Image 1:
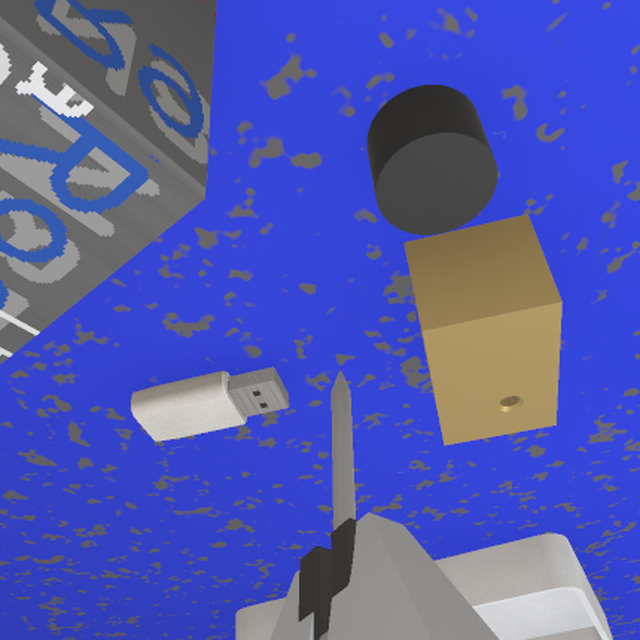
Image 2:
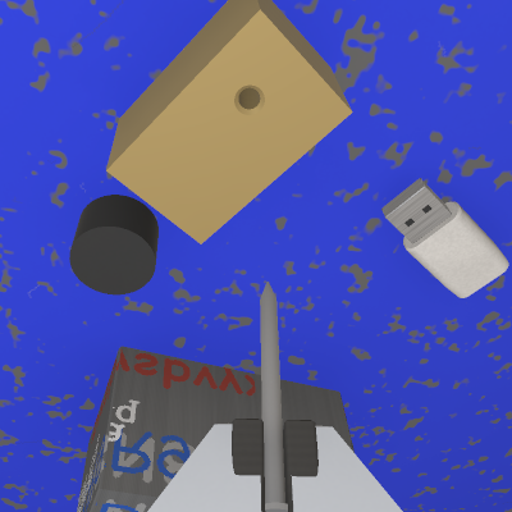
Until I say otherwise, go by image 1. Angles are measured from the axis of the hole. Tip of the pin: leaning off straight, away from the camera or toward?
Away
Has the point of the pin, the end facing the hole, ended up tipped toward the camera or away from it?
Away from it
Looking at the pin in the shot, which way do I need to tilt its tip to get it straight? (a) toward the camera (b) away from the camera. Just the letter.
a
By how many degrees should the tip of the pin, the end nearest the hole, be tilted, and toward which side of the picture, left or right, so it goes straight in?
2° to the left
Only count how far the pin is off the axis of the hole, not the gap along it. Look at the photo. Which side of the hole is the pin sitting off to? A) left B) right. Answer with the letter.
A
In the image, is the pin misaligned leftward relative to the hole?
Yes
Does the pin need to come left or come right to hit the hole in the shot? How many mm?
Right, 31.7 mm
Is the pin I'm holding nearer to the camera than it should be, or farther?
It's nearer than it should be.
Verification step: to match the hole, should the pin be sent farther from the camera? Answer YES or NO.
YES
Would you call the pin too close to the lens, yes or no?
Yes
